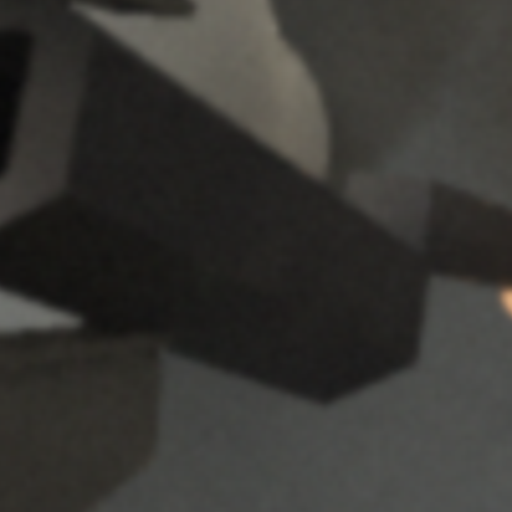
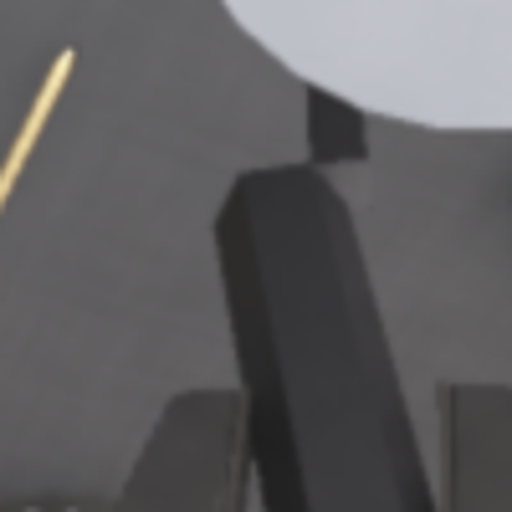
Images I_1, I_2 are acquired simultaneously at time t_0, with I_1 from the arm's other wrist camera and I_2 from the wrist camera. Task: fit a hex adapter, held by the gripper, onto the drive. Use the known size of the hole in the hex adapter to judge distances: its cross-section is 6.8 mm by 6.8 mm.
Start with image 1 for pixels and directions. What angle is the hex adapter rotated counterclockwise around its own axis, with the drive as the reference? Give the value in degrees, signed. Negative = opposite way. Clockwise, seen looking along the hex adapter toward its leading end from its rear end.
0

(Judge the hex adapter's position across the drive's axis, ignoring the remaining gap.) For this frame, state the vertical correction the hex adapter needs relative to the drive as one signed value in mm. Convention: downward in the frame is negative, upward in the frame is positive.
+7 mm

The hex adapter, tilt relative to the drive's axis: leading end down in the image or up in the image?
Down

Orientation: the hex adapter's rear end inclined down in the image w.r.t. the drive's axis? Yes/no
No
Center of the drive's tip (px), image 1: [385, 218]
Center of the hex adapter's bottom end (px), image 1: [341, 305]
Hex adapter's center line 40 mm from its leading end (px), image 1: [54, 154]
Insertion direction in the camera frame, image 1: [0.26, 0.16, 0.95]
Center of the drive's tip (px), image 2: [341, 185]
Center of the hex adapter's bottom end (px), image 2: [280, 211]
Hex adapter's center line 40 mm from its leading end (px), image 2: [348, 503]
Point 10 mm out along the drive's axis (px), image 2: [345, 246]
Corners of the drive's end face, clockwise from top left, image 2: [309, 164], [368, 160], [372, 206], [314, 210]
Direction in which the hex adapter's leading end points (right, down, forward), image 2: [-0.23, -0.67, 0.71]
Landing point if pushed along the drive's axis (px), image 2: [279, 183]
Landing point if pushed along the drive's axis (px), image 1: [364, 308]
